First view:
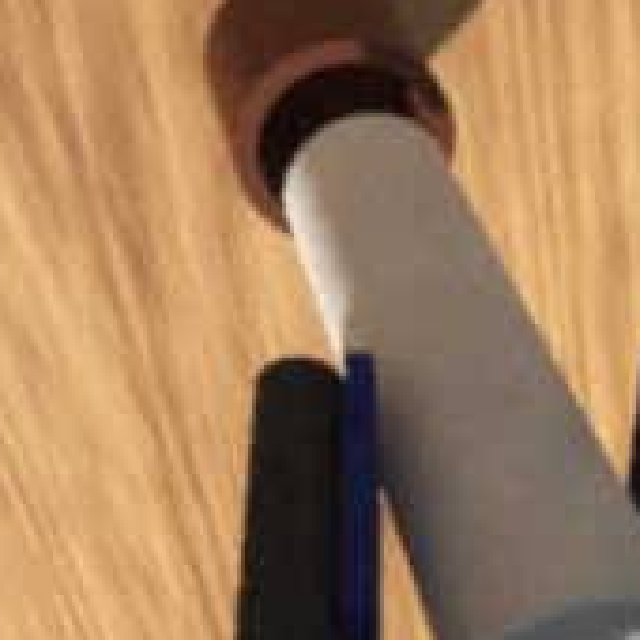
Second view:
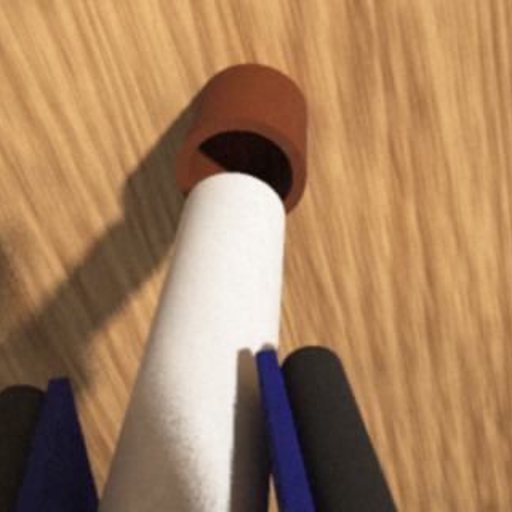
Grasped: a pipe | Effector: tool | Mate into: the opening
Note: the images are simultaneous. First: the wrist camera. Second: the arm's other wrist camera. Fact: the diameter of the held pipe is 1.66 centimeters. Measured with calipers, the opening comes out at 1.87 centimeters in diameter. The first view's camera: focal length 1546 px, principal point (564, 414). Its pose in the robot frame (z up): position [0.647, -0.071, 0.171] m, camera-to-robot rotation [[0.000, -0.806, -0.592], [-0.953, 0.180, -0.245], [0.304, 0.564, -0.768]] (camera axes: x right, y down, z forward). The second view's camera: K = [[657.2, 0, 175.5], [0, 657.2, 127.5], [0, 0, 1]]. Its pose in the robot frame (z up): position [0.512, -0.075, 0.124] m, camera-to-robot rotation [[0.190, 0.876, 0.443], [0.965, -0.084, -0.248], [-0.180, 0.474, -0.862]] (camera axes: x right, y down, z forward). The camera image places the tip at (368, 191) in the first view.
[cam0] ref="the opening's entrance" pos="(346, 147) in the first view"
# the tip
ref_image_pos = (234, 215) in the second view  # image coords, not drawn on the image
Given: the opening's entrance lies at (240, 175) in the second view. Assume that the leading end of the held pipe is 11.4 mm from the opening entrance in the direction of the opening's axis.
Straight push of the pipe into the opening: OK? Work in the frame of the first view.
Yes. It's lined up and straight, so slide it straight in.
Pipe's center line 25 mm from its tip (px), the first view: (427, 324)
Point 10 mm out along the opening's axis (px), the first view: (366, 190)
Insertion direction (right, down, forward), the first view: [-0.30, -0.56, 0.77]
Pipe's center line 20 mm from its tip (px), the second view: (219, 300)
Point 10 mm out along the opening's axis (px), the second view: (234, 208)
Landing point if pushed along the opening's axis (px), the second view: (240, 178)
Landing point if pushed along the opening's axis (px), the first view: (346, 142)
